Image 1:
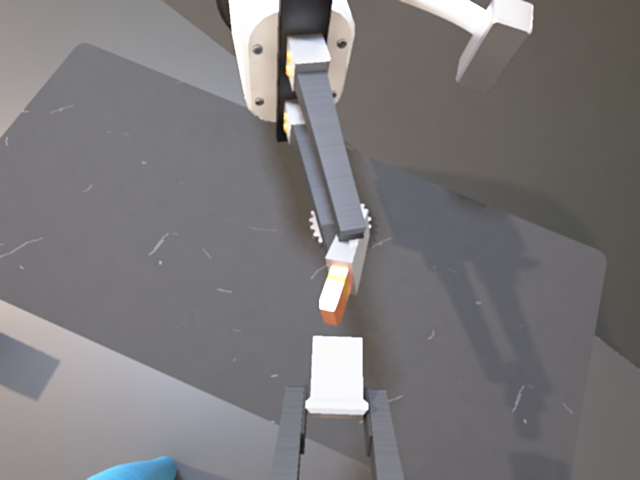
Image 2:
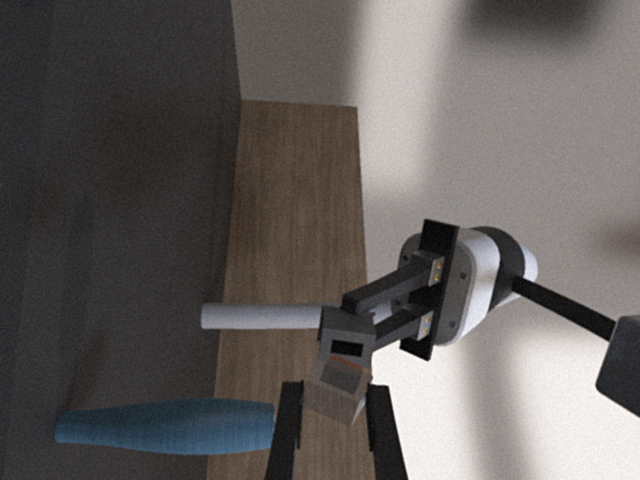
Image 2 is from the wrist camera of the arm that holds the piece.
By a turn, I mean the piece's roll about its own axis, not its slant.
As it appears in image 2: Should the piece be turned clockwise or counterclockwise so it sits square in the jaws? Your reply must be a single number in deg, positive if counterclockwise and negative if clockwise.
18
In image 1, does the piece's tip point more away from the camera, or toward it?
Toward
